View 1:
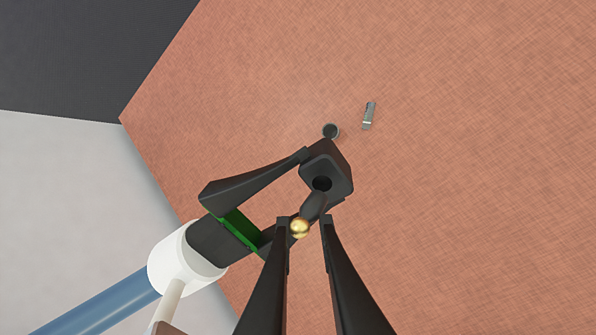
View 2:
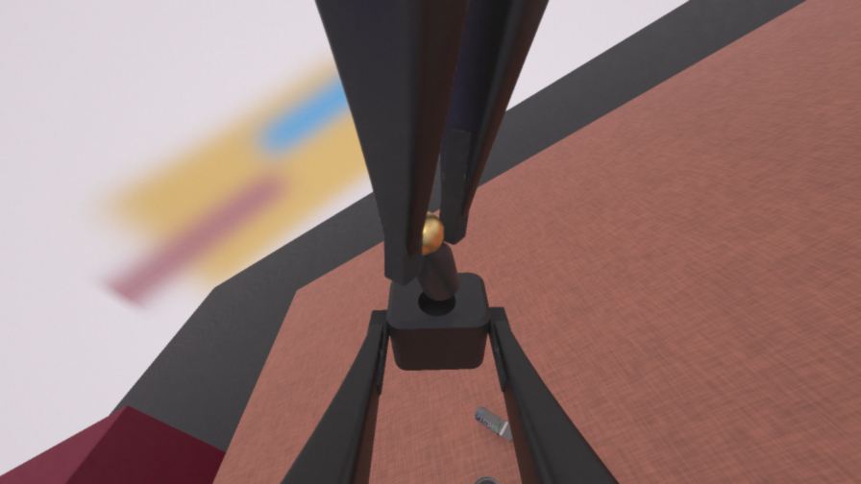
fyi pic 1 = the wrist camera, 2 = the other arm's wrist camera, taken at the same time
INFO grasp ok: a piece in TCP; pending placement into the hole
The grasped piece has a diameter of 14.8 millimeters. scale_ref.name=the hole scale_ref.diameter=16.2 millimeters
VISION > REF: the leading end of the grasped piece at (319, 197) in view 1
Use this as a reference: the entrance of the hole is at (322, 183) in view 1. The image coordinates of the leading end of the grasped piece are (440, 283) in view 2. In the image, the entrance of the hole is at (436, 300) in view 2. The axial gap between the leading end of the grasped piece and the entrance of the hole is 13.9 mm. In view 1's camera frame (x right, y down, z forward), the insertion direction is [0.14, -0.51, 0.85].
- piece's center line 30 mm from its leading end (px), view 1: (301, 224)
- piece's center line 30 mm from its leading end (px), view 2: (424, 238)
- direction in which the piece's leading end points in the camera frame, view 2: [0.20, 0.57, 0.80]
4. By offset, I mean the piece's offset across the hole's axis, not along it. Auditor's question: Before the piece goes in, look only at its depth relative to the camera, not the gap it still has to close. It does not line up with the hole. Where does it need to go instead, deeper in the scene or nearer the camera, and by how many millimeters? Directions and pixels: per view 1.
Nearer the camera, 3.1 mm
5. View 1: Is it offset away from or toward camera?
Away
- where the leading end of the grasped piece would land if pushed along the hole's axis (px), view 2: (441, 306)
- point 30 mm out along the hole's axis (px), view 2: (436, 246)
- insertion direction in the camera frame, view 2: [0.03, 0.77, 0.63]
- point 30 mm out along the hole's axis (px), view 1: (320, 209)
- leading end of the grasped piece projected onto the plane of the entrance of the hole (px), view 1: (320, 186)
